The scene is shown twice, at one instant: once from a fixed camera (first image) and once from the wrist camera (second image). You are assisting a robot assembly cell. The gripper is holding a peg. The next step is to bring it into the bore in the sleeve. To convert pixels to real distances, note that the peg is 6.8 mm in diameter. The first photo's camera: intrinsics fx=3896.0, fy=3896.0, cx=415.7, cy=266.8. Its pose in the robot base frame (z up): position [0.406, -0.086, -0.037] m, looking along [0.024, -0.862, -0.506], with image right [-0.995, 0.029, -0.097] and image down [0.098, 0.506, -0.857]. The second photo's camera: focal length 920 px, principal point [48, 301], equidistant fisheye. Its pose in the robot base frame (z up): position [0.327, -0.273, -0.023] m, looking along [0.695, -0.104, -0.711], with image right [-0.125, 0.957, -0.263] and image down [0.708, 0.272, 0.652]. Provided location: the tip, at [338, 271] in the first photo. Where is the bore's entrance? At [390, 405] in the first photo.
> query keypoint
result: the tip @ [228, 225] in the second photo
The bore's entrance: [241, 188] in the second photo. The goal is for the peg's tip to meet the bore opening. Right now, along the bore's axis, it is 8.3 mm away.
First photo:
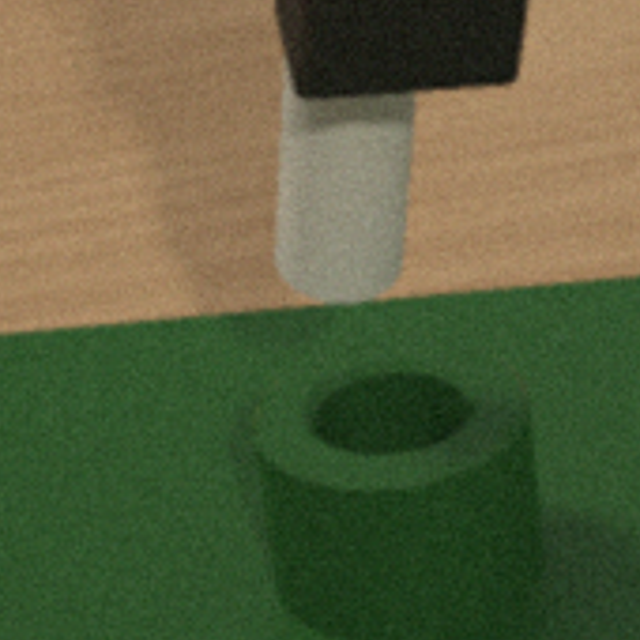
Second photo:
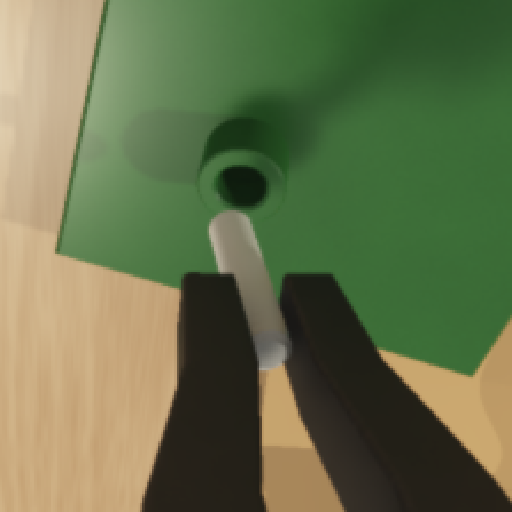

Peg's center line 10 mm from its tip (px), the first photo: [347, 132]
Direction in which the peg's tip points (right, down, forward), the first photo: [-0.06, 0.71, 0.70]
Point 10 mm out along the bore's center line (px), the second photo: [234, 223]
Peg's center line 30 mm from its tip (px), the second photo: [264, 342]
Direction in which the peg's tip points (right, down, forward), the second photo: [0.00, -0.59, 0.81]
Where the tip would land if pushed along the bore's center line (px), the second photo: [234, 196]
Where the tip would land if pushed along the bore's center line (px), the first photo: [354, 402]

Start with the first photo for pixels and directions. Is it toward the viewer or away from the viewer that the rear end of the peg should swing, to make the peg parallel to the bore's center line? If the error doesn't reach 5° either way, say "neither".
Away

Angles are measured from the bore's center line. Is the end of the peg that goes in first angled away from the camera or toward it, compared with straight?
away

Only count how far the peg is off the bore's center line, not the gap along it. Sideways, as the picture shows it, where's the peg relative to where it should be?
Too far left

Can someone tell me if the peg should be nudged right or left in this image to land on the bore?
It should be nudged right.

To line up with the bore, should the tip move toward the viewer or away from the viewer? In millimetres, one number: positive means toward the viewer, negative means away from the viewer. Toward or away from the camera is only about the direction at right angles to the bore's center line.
0.8

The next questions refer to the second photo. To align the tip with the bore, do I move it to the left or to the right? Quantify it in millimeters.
Right, 0.9 mm

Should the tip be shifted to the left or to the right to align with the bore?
Right
